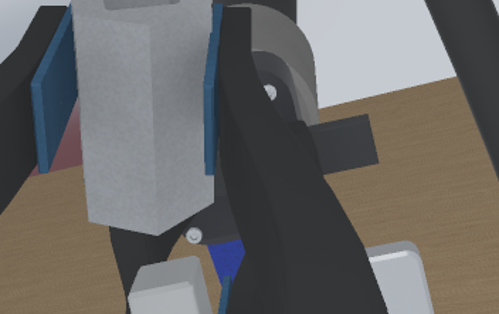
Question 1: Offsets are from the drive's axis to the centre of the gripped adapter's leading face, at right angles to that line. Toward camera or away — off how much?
2.8 mm away from the camera.

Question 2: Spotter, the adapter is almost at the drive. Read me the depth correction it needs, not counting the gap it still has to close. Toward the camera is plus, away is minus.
+2.8 mm

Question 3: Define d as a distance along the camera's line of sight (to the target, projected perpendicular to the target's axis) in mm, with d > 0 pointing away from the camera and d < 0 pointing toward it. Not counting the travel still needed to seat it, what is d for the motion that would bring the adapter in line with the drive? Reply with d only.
-2.8

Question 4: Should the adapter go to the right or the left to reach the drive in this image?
The left

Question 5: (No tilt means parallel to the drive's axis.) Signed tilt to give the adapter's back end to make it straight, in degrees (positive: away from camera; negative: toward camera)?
+20°

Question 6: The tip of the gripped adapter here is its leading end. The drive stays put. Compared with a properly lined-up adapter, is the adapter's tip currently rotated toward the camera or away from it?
The tip is rotated 20° away from the camera.

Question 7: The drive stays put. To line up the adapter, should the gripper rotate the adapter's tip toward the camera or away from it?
Rotate the tip 20° toward the camera.

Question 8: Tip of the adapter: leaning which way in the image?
Left

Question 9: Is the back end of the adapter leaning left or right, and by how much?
Right, 9°

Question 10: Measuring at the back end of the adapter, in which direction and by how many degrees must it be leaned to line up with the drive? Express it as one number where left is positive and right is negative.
+9°

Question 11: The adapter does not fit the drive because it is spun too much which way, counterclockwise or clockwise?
counterclockwise

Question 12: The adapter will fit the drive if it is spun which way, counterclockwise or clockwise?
clockwise

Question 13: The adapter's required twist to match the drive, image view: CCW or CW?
CW
